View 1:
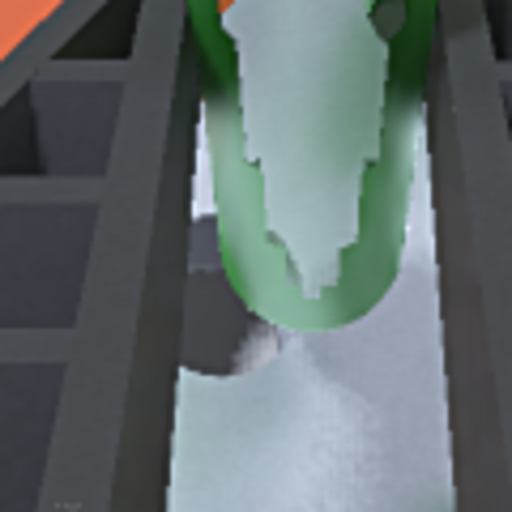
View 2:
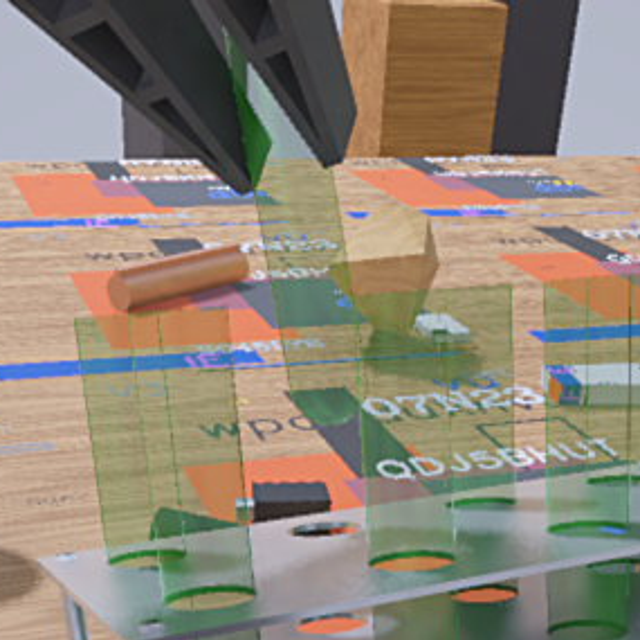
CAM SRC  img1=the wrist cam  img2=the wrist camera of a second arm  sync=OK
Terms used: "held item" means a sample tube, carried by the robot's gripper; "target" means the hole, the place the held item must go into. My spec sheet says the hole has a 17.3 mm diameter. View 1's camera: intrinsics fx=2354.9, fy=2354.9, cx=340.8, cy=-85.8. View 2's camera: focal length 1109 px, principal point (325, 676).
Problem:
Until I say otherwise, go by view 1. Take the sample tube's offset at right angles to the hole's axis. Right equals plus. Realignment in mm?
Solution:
-7 mm
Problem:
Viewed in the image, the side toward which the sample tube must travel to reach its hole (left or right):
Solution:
Left
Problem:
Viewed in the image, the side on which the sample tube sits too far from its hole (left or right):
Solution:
Right
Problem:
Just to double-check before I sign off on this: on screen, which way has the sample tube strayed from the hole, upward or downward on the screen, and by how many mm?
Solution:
Downward, 3 mm
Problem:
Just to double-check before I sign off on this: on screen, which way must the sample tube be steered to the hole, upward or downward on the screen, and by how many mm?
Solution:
Upward, 3 mm
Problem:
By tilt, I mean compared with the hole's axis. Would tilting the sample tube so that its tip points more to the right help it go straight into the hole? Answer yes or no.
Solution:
no
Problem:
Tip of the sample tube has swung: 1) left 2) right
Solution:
2
